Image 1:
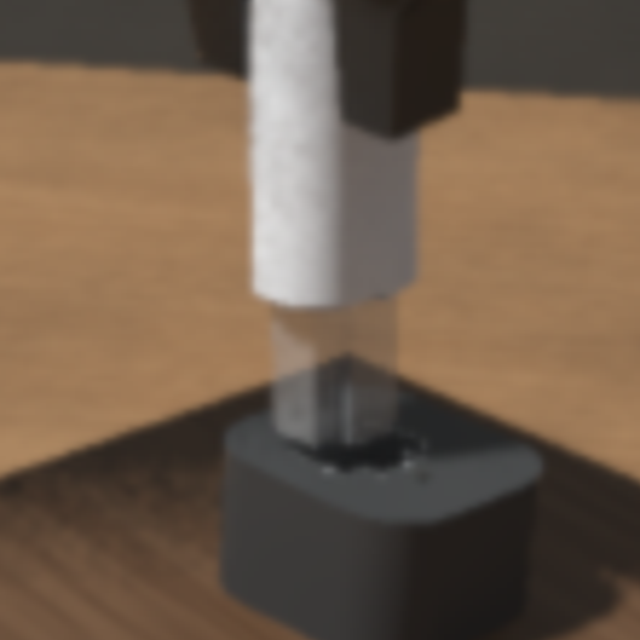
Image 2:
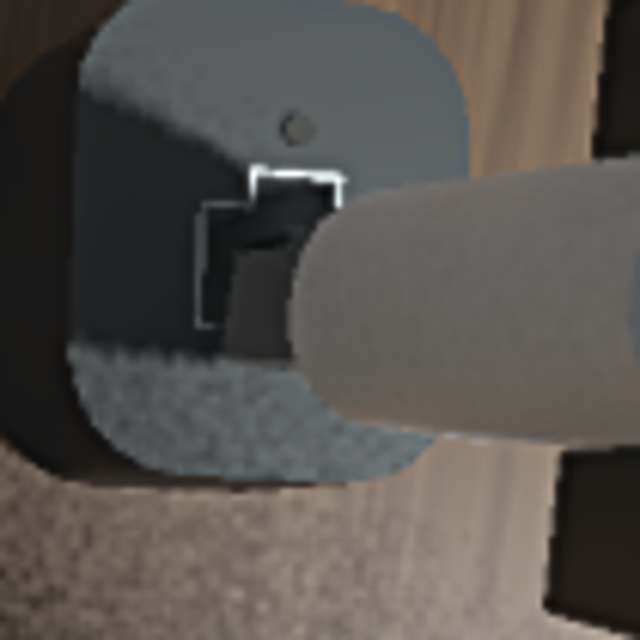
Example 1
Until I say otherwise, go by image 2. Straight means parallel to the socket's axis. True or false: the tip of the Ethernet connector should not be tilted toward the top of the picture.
True
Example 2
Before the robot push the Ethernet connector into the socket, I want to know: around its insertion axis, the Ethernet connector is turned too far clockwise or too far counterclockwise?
Too far clockwise
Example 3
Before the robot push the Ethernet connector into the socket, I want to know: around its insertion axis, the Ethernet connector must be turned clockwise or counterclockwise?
Counterclockwise
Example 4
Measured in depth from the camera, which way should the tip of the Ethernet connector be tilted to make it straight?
Toward the camera
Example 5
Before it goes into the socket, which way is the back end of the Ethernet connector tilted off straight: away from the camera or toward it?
The back end is tilted 2° toward the camera.
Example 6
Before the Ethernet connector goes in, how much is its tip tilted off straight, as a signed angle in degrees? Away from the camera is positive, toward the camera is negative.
+2°
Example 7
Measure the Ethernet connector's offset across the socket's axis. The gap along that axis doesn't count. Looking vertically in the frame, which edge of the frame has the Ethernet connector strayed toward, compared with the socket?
The bottom edge
